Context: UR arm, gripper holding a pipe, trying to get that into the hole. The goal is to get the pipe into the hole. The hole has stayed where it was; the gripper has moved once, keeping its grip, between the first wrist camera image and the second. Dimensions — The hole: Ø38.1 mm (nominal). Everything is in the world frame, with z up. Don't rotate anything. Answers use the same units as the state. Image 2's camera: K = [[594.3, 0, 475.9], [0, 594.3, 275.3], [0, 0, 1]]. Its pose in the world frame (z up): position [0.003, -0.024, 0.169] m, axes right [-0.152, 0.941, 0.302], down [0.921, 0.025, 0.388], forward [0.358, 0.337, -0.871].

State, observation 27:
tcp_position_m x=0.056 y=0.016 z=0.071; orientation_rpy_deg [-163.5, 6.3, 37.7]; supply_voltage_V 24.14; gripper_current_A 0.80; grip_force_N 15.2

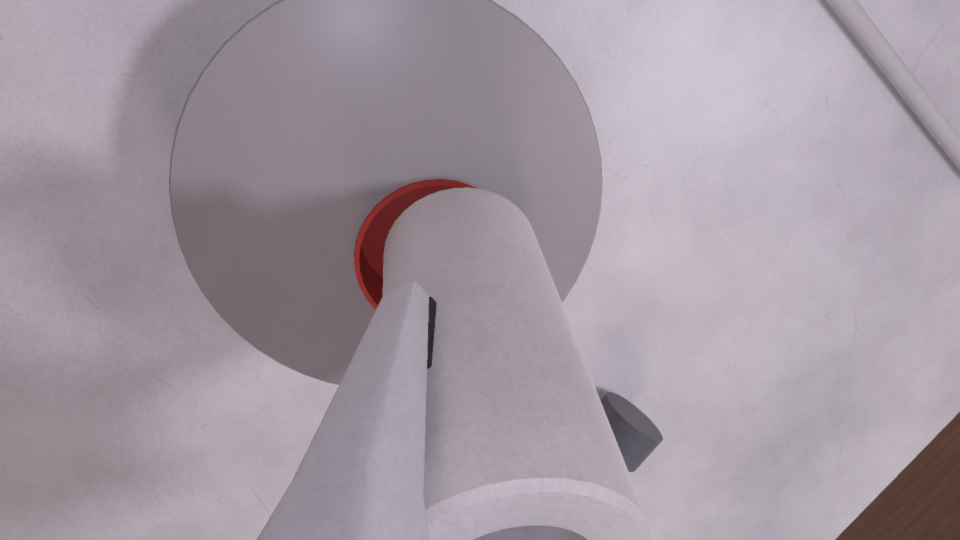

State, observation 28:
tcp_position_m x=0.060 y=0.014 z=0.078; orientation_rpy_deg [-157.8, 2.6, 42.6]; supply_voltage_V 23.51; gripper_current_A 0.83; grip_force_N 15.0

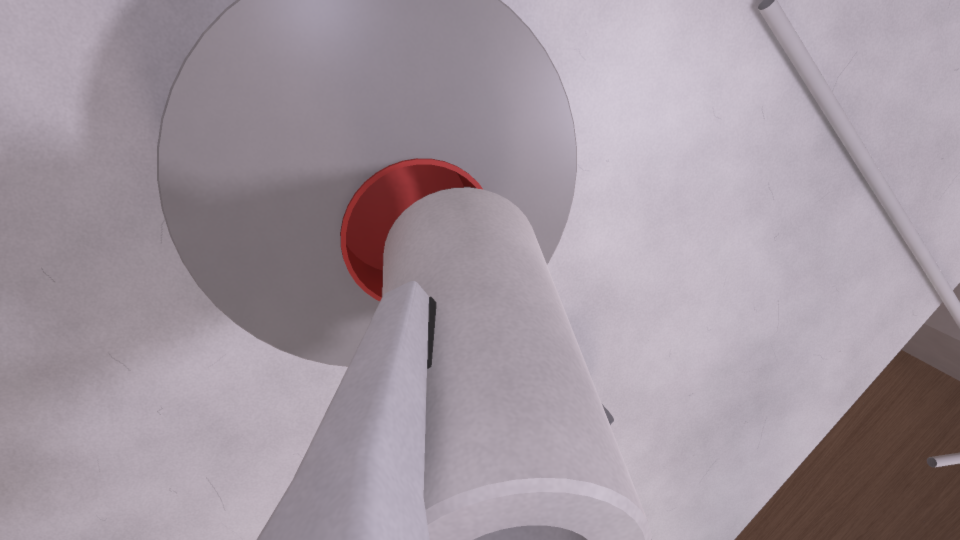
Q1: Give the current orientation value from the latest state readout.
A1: [-157.8, 2.6, 42.6]
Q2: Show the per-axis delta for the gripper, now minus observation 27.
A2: x=0.004 y=-0.002 z=0.007
